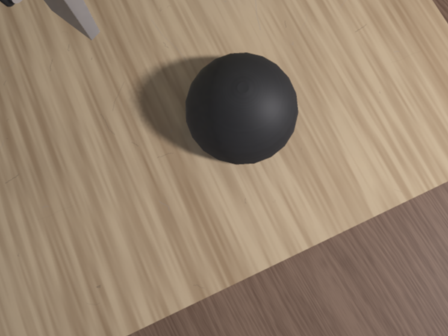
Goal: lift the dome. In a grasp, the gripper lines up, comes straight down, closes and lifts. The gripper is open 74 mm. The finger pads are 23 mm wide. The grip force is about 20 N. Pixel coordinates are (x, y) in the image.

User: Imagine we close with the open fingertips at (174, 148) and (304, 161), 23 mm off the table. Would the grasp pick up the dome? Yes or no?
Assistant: No
